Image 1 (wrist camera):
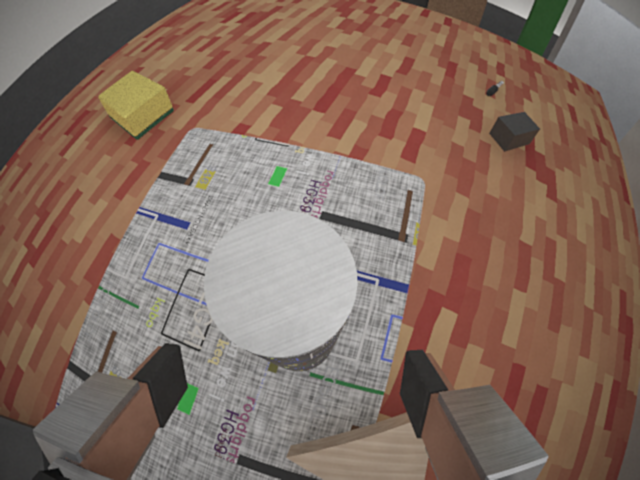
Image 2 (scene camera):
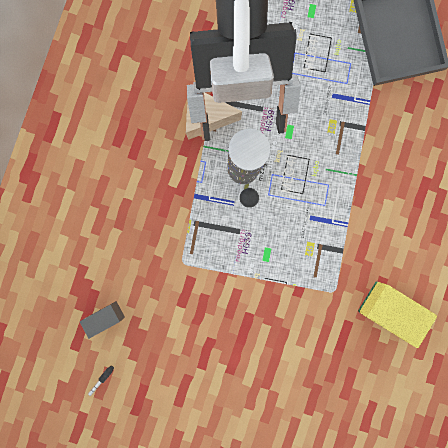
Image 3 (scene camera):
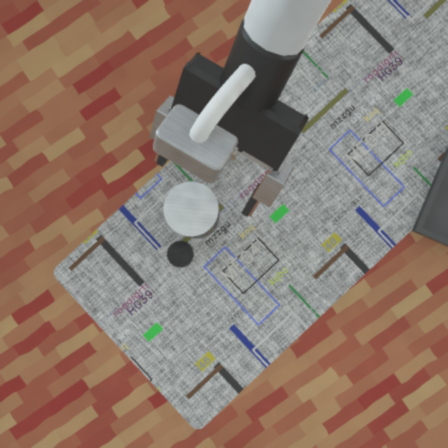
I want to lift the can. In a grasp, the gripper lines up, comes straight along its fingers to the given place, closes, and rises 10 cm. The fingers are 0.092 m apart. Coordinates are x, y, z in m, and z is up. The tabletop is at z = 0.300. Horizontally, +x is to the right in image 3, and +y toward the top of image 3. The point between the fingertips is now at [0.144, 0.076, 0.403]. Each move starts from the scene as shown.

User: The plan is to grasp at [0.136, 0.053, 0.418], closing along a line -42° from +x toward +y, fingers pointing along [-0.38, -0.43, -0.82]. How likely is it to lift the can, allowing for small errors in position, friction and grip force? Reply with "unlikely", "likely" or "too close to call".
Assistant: likely

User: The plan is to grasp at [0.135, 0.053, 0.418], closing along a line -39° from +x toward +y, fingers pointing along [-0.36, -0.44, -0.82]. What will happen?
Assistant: It's held firmly, and lifts cleanly.

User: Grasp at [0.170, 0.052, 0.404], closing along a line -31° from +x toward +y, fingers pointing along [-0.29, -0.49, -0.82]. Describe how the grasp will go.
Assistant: A finger hits the can on the way in.

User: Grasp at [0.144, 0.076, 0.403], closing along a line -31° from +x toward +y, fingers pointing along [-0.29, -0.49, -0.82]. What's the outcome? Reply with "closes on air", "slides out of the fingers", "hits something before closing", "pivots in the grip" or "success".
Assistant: slides out of the fingers

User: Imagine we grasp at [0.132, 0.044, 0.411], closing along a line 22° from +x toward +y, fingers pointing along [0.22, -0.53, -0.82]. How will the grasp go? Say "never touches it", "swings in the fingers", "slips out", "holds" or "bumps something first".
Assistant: holds

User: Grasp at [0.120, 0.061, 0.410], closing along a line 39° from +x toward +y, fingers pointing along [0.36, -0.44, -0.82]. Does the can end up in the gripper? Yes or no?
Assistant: Yes

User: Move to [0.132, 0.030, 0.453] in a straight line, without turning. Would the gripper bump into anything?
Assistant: No.

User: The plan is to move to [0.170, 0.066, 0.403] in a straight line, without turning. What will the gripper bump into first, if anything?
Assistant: Nothing

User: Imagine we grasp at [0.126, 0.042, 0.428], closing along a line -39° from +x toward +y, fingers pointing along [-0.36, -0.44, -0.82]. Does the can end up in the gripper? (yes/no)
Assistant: yes

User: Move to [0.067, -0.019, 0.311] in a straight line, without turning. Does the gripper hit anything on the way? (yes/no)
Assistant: yes
